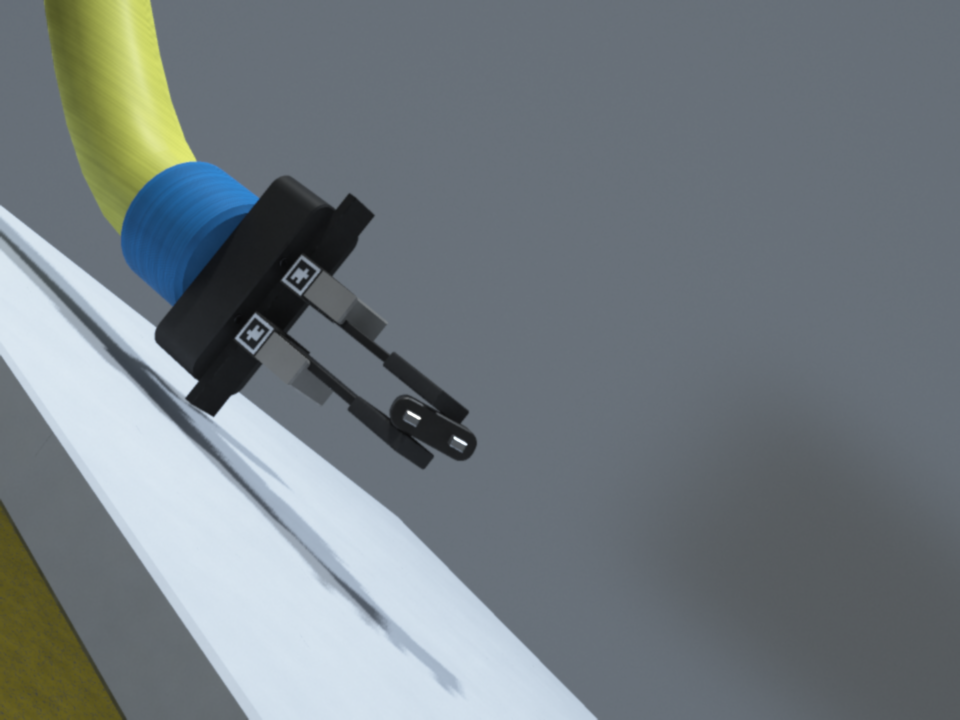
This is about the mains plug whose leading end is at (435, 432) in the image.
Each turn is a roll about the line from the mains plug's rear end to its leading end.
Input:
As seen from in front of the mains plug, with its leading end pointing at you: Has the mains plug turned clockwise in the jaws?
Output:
no
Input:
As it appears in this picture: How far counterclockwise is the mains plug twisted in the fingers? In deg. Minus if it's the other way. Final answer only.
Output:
+9
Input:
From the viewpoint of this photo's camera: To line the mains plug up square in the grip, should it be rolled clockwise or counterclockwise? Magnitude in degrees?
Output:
clockwise, 9°
